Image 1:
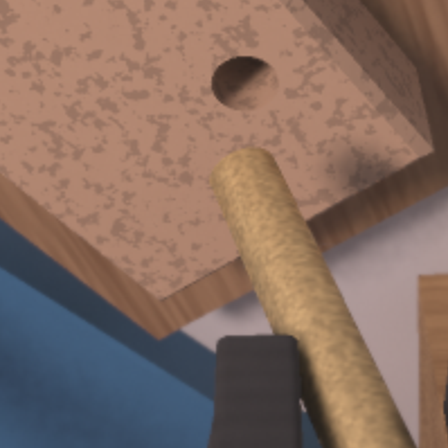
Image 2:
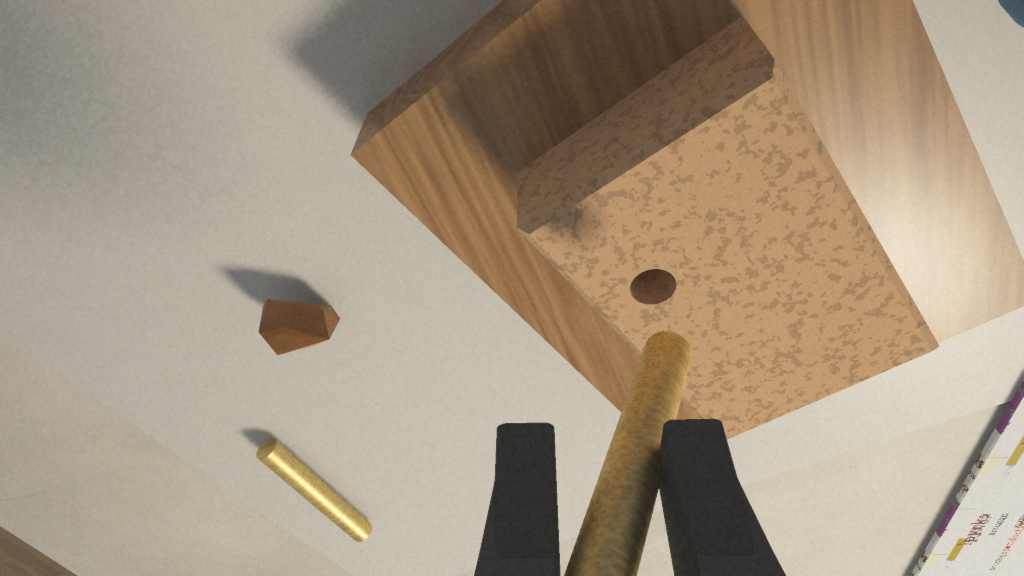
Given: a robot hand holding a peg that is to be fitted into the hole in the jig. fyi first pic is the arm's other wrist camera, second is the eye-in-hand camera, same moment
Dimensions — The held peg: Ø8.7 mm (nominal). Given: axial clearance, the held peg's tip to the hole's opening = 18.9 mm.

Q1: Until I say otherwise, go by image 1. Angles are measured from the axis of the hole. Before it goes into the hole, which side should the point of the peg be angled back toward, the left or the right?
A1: It should be angled back toward the right.
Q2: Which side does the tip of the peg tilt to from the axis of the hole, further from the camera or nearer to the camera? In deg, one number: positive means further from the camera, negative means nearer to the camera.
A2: -7
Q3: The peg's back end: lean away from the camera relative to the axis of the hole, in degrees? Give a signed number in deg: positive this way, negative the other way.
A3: 7
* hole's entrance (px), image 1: [245, 84]
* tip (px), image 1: [242, 172]
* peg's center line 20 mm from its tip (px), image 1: [300, 298]
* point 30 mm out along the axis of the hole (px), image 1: [242, 234]
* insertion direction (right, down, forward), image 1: [0.01, -0.63, 0.77]
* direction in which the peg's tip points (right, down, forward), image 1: [-0.32, -0.69, 0.65]
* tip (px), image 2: [668, 350]
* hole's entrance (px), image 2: [653, 287]
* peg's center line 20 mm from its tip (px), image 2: [647, 419]
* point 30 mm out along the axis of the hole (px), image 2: [677, 395]
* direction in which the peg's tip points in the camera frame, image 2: [0.35, -0.49, 0.80]
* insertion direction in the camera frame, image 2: [0.01, -0.63, 0.77]
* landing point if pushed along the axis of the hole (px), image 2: [653, 287]
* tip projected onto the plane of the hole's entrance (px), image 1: [244, 84]
